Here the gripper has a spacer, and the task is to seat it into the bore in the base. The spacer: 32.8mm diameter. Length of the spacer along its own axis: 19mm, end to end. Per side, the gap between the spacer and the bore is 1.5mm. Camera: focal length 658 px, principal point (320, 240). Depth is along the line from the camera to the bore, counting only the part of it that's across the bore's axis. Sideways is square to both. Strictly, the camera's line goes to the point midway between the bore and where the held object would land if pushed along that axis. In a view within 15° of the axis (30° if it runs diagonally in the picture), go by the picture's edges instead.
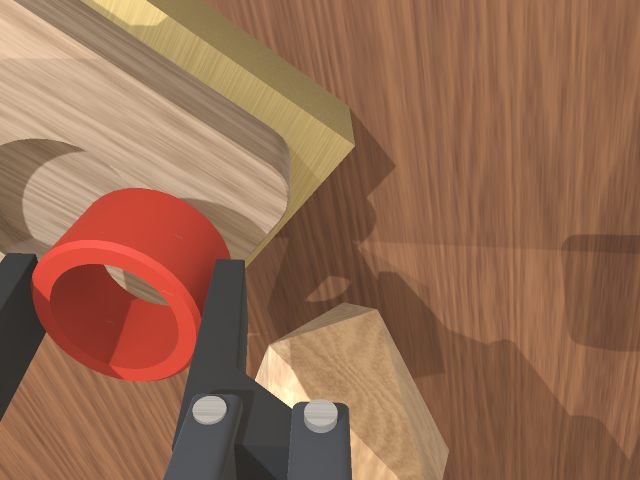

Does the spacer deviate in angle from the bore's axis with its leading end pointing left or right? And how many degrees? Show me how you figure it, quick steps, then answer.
Leading end at (155, 258)
10 mm back along its center line: (135, 287)
If it were straight, that would be at (146, 290)
The difference has a component of 10.9 px left
At about 5.32 px/mm, that's 10.9 / 5.32 = 2.0 mm
Its rear end leans asin(2.0 / 10) = 12° that way, so its leading end points right
Answer: right, 12 degrees
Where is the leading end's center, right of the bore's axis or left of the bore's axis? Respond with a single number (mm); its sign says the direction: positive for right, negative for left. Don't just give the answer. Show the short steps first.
Leading end at (155, 258), bore at (55, 212)
Gap along the axis ≈ 12.4 mm
Pushed straight in, it lands at (164, 224)
Its miss has a component of 105.7 px right
Scale that way ≈ 4.81 px/mm
Offset = 105.7 / 4.81 = 22.0 mm
Answer: 22.0
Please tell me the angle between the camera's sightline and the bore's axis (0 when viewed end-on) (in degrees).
39 degrees
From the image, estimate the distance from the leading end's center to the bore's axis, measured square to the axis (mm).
23.2 mm
